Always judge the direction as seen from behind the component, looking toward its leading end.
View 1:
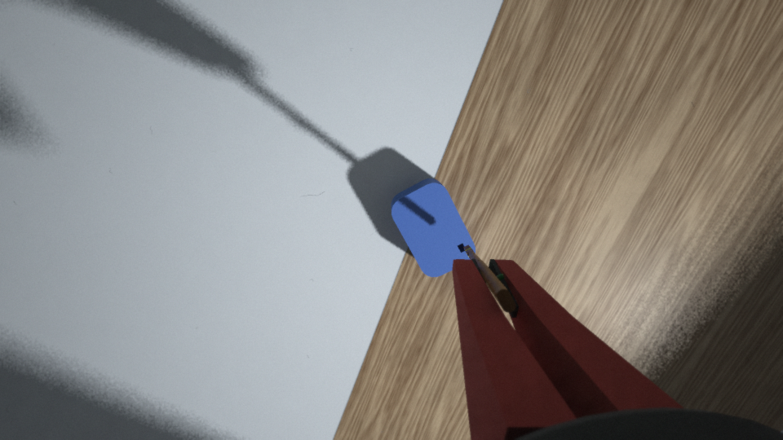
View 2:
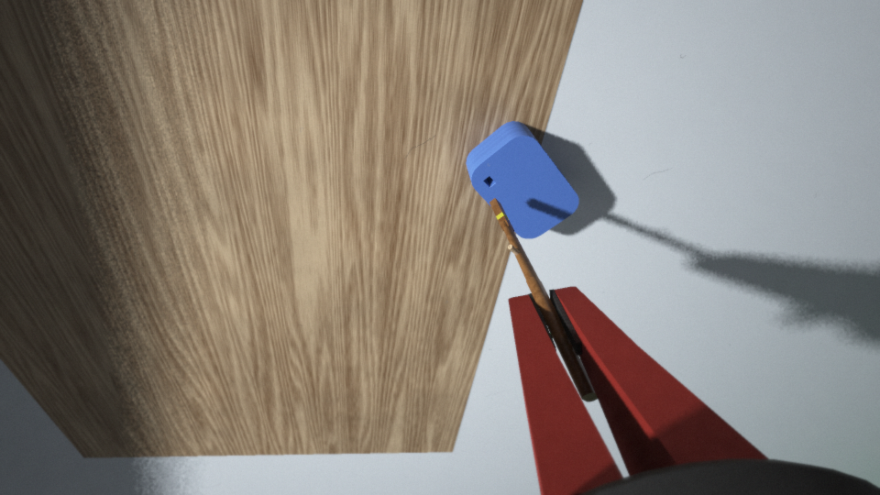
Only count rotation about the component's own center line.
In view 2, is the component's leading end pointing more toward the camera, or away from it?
away

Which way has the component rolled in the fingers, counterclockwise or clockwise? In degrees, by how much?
29 deg counterclockwise

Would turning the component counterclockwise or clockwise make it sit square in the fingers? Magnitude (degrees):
29 deg clockwise
